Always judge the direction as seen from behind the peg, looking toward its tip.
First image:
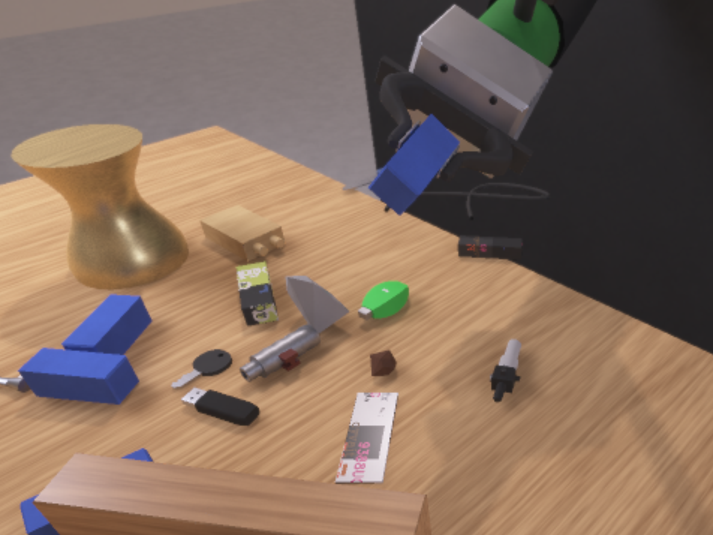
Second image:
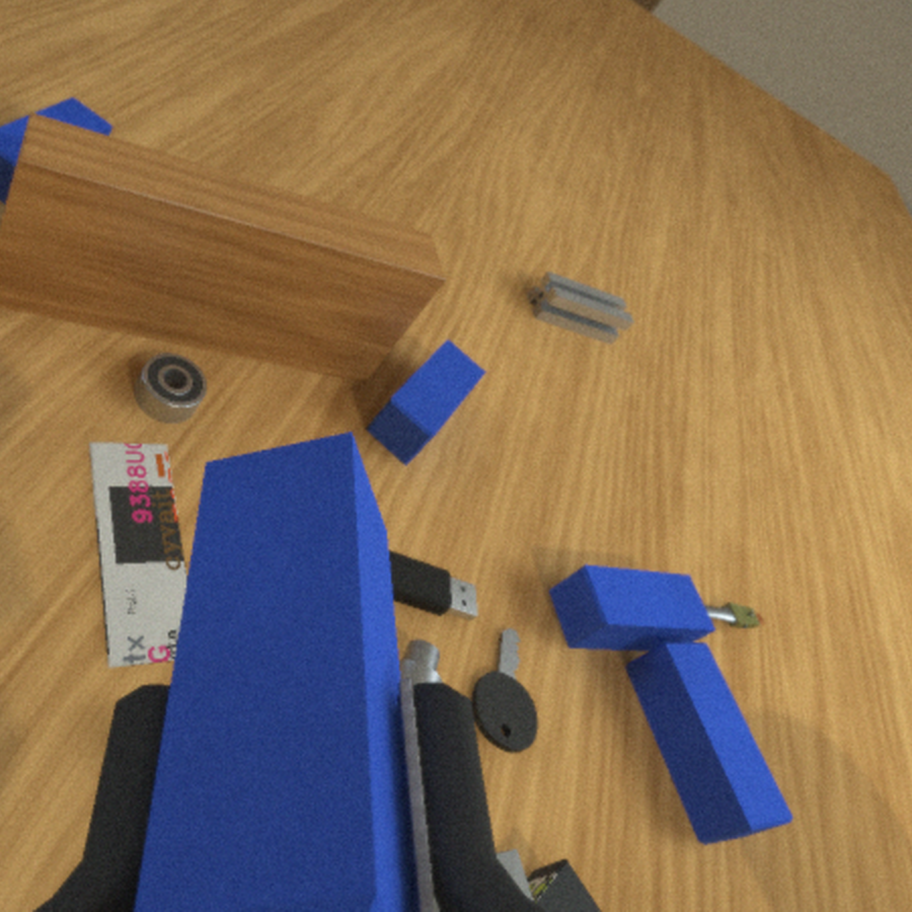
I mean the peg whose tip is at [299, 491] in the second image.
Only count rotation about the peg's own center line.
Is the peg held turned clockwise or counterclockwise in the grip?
counterclockwise

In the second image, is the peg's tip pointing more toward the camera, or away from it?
away
